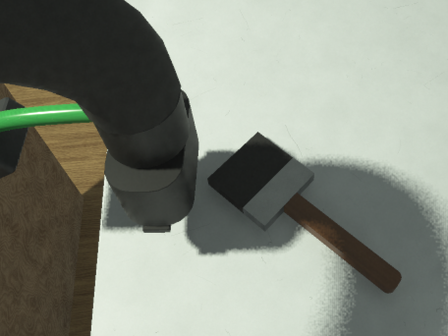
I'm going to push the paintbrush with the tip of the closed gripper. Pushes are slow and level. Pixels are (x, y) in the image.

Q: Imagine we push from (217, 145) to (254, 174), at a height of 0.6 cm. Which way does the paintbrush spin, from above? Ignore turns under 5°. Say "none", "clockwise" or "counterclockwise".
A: none
